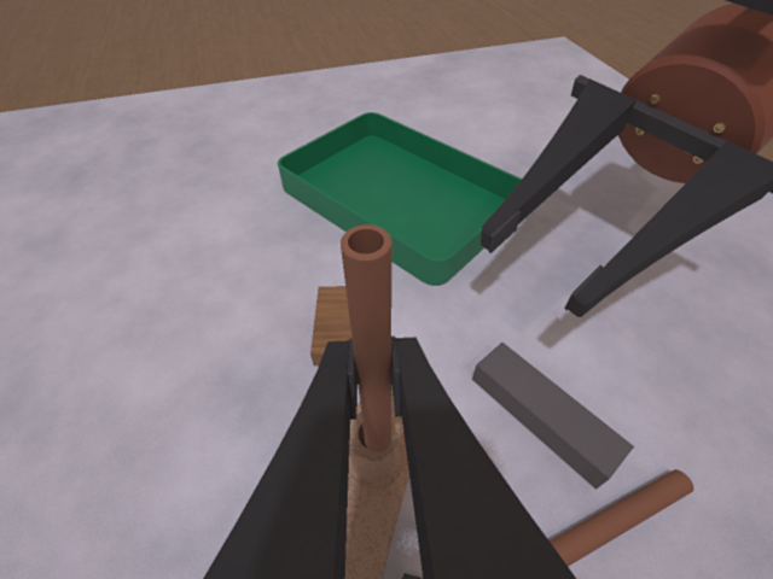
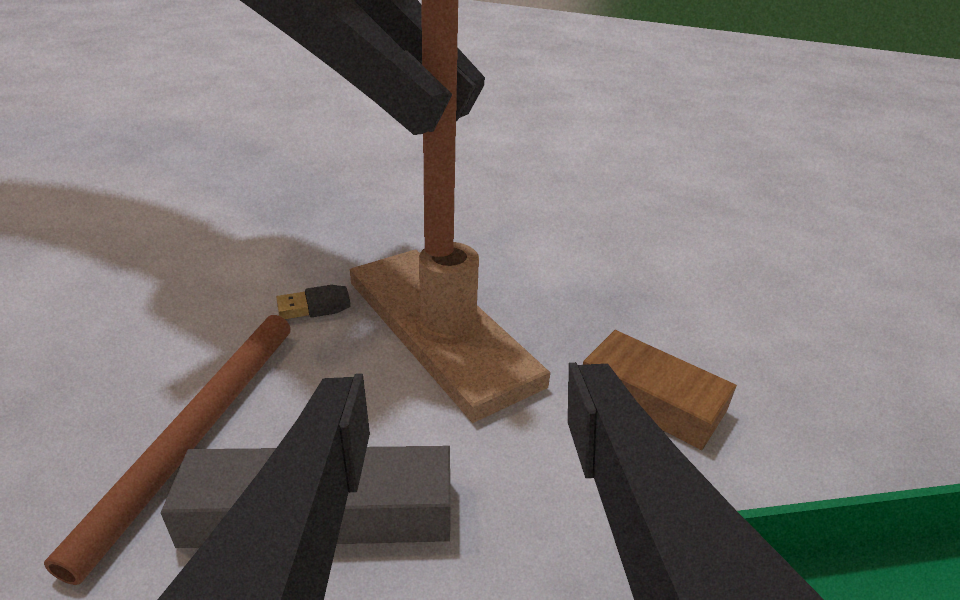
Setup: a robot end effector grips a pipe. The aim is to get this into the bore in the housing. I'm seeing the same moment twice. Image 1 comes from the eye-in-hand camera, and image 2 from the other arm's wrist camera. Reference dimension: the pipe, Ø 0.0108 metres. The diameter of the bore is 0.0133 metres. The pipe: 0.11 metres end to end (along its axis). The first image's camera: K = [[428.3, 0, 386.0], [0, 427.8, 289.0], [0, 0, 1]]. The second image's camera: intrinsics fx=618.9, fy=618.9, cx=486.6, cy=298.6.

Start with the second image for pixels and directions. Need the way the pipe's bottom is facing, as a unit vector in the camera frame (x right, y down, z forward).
[-0.05, 0.82, 0.58]
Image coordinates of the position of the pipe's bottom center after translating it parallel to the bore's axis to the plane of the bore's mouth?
(438,254)
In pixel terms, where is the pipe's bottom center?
(438,249)
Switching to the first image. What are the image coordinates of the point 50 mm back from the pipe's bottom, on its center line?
(374,379)
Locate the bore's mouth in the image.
(373,433)
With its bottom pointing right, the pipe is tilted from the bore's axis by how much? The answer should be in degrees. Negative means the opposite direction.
0
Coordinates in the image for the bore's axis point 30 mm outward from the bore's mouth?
(371,401)
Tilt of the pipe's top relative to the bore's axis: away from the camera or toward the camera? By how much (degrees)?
0°
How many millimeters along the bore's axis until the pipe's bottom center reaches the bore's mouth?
2.5 mm
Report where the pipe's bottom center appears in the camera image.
(378,439)
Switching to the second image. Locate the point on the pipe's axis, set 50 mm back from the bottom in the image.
(439,115)
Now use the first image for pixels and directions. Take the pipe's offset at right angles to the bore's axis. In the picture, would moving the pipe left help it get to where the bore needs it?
Yes
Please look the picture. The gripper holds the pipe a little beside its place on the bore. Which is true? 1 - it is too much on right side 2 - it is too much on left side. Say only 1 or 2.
1
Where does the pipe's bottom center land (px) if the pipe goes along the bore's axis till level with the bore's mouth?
(378,441)
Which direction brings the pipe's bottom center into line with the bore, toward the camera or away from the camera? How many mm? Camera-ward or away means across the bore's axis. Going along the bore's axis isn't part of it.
Away, 3.5 mm
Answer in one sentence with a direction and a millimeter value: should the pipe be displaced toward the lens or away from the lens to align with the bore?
It should be displaced 3.5 mm away from the lens.
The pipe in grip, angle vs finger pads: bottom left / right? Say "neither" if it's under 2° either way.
neither
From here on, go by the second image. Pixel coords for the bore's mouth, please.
(449,256)
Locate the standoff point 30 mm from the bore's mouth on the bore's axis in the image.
(450,181)
